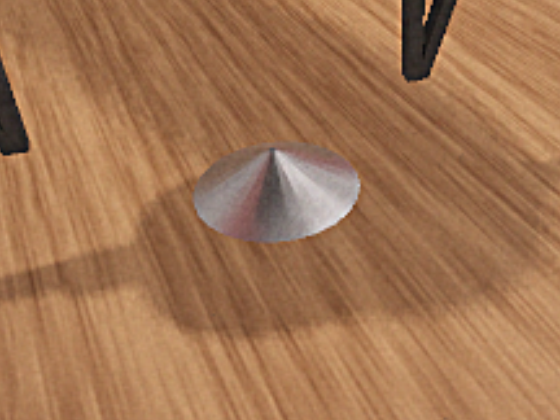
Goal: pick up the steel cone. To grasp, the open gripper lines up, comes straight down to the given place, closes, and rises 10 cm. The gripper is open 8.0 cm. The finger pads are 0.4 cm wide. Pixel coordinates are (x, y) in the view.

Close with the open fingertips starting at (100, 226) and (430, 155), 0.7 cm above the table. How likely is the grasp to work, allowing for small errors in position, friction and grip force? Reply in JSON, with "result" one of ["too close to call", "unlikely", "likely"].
{"result": "unlikely"}
